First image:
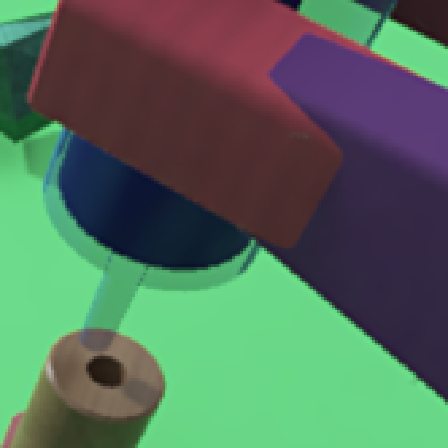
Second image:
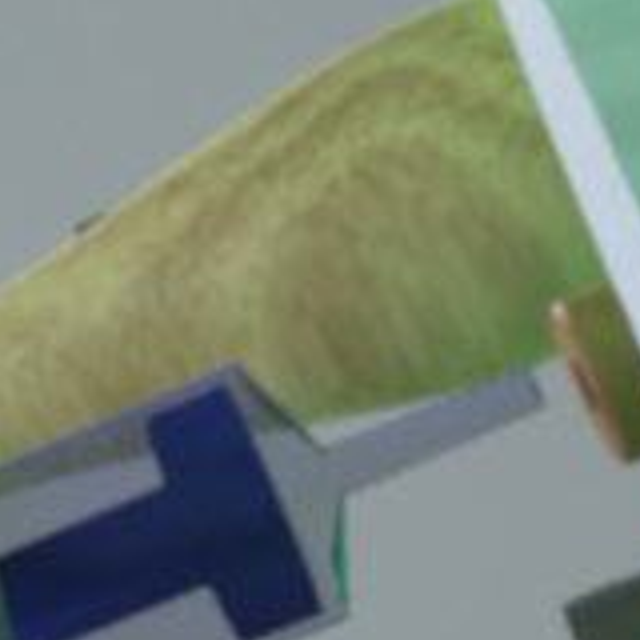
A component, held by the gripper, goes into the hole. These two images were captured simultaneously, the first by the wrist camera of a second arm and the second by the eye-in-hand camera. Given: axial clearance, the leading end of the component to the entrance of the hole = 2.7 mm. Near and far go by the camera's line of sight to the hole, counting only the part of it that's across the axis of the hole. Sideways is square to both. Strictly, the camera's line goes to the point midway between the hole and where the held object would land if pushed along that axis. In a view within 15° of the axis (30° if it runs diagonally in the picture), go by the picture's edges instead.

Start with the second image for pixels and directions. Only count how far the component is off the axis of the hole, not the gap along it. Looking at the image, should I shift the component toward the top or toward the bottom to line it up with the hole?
Shift it toward the bottom of the image.
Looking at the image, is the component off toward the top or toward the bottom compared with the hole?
It's off toward the top of the image.
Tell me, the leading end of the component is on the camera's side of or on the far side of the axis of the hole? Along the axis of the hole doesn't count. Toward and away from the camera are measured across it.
far side
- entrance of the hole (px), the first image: x=107, y=371
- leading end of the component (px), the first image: x=94, y=340
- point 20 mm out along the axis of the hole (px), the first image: x=173, y=228
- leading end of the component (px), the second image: x=536, y=387
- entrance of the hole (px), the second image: x=585, y=385
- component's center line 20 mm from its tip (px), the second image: x=266, y=501
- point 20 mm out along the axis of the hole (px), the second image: x=308, y=501
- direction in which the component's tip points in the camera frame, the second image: [0.90, -0.40, -0.18]
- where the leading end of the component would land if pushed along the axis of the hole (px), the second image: x=574, y=371
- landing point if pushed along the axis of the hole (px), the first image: x=86, y=358
